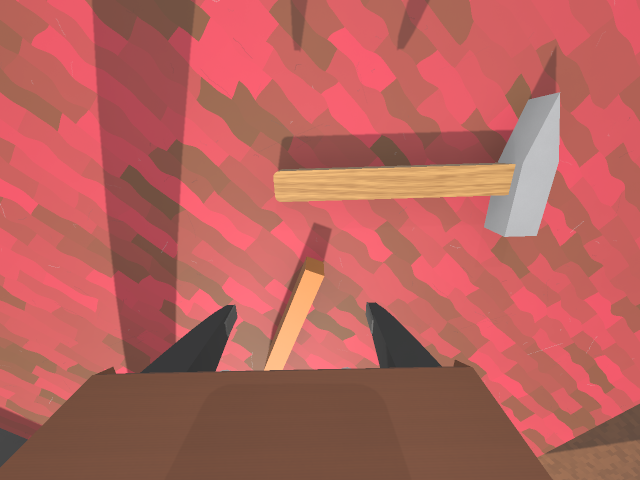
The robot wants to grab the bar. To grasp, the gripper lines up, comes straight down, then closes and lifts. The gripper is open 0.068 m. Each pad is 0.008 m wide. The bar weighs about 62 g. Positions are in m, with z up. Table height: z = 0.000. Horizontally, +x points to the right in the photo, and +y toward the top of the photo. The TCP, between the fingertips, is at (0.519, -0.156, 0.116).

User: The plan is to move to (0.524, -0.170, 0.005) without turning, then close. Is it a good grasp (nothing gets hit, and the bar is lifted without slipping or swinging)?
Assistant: No.

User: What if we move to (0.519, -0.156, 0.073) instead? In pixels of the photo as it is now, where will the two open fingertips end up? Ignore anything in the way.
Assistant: (255, 272) and (354, 270)

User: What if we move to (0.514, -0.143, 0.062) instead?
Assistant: (251, 249) and (346, 247)
